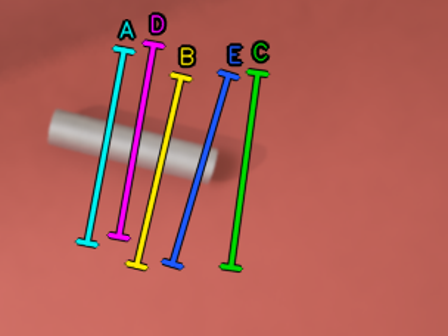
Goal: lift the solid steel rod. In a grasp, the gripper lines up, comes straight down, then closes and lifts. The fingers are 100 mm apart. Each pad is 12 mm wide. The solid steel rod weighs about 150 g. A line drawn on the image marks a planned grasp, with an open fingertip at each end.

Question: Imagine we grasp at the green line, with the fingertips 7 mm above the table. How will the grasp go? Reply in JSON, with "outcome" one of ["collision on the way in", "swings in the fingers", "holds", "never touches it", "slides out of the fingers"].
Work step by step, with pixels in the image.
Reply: Open fingertips: [230, 267] and [257, 73]
Way in: clear.
Between the pads: nothing. They close 9 mm to the side of it.
Answer: {"outcome": "never touches it"}
